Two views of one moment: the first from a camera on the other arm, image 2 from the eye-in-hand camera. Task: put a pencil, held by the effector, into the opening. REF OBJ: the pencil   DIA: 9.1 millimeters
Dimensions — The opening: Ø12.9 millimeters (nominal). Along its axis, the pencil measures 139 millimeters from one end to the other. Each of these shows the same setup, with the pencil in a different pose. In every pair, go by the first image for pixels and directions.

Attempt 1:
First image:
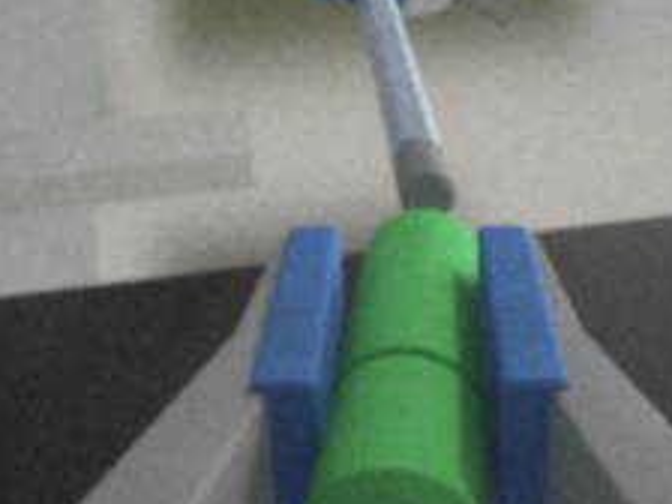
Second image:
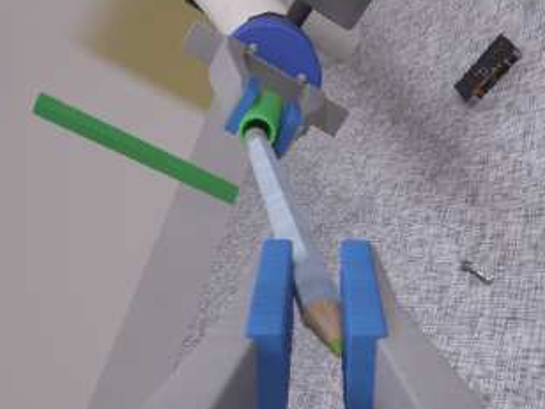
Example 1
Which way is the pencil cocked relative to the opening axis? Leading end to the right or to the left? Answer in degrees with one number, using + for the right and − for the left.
11
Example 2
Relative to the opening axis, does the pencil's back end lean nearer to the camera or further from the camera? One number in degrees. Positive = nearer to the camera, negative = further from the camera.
5
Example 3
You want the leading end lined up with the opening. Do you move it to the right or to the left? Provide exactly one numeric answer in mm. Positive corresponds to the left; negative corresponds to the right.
0.0
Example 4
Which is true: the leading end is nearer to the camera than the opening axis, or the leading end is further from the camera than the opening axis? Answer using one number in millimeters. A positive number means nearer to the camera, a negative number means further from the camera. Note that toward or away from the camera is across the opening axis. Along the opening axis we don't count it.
2.2

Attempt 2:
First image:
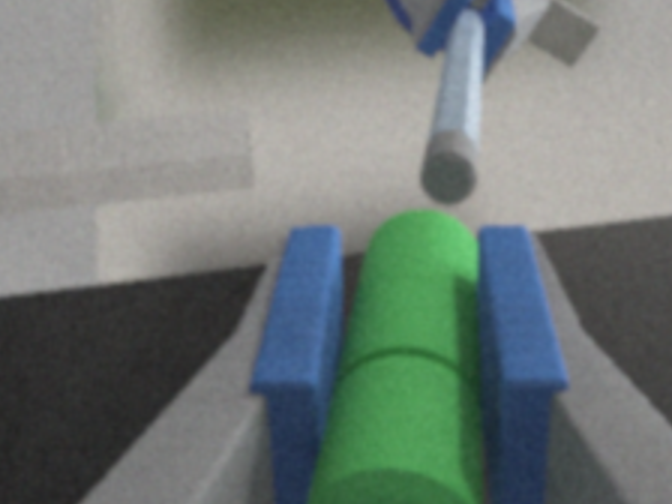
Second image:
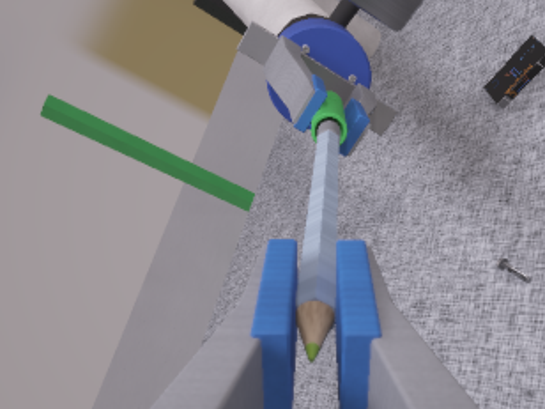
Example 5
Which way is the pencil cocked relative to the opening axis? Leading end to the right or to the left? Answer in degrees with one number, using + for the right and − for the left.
-1
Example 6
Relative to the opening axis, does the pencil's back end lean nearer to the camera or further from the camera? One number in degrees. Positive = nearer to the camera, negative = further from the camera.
-3
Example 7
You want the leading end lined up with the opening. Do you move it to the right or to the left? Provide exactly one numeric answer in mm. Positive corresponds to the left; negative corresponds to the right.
2.7
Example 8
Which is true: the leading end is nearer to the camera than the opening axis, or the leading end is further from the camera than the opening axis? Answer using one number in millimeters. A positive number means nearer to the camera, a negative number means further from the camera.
4.3

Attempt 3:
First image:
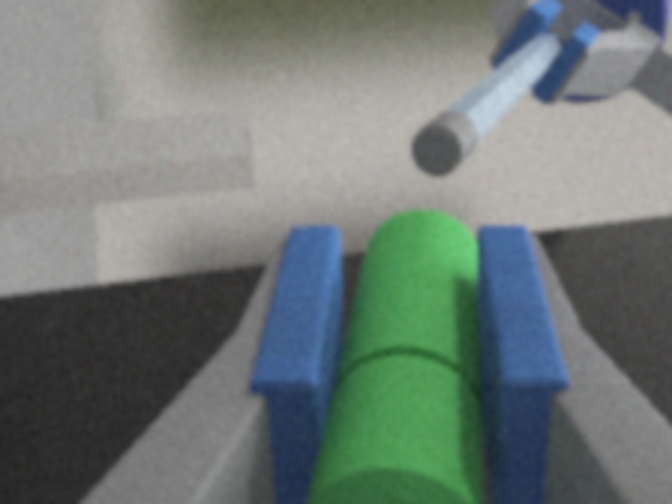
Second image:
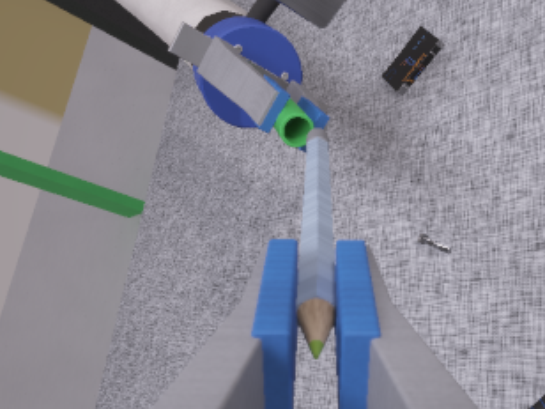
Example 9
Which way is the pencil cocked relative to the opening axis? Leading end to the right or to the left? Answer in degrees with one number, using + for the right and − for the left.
-13
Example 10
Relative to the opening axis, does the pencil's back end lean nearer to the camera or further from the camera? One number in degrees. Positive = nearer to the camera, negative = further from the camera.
-6
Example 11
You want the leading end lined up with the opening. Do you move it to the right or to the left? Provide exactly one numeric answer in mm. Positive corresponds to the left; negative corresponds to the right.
0.0
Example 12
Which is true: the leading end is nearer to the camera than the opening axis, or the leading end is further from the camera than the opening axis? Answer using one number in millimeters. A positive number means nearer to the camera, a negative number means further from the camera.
5.0

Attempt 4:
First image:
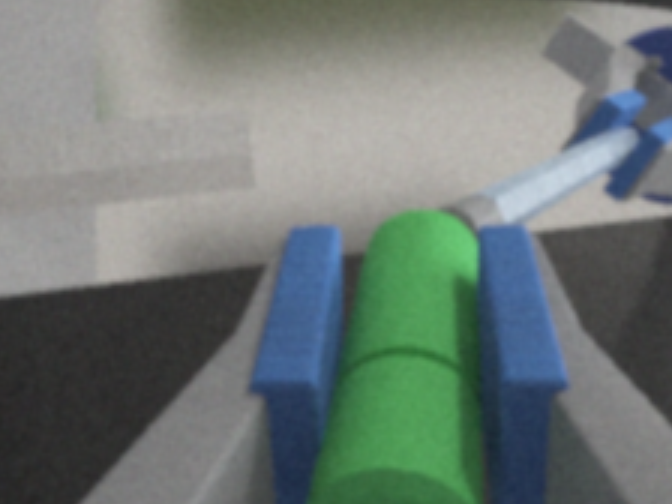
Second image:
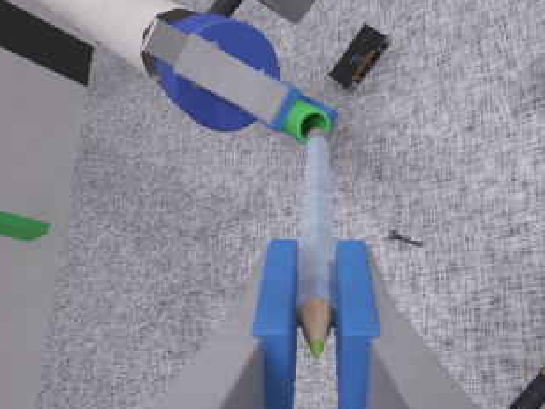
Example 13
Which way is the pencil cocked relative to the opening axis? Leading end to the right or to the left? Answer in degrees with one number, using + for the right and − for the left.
-22
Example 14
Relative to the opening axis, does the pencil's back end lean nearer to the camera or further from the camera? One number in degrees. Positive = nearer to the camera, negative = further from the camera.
-12
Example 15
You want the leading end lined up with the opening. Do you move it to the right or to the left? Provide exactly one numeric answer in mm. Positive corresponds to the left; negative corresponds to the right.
3.5
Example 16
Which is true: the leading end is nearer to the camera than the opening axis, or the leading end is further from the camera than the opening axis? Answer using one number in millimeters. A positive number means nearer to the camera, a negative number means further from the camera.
-2.7

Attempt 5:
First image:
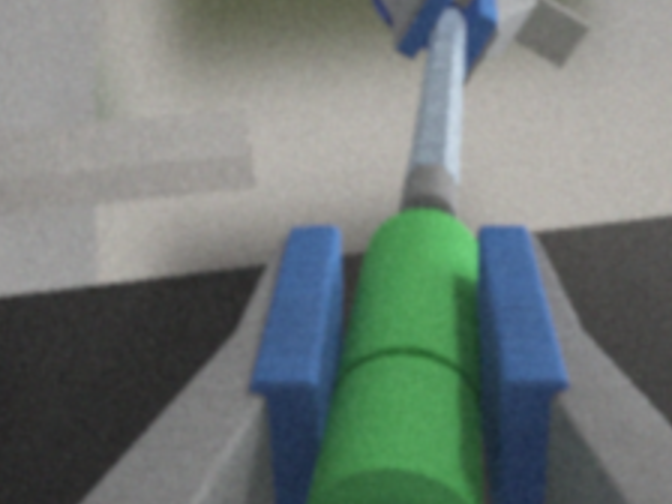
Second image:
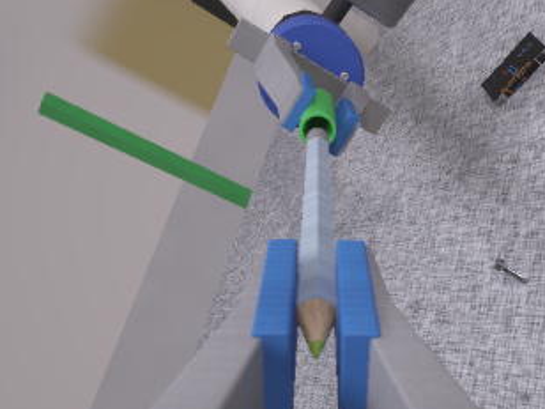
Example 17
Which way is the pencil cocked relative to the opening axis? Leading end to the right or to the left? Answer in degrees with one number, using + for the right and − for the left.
0
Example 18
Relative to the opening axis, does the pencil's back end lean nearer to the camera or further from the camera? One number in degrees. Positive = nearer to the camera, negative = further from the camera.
0
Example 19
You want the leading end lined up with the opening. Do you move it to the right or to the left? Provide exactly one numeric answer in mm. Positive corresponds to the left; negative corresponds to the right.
0.0
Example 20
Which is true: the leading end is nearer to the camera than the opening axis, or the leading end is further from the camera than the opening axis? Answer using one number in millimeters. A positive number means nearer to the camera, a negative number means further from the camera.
0.0
